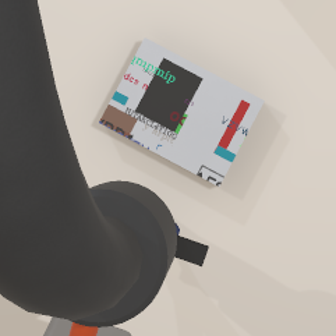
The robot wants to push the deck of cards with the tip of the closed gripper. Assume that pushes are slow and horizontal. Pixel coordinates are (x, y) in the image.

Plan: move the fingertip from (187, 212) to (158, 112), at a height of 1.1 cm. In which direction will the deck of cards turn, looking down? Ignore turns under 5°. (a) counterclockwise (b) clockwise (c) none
b
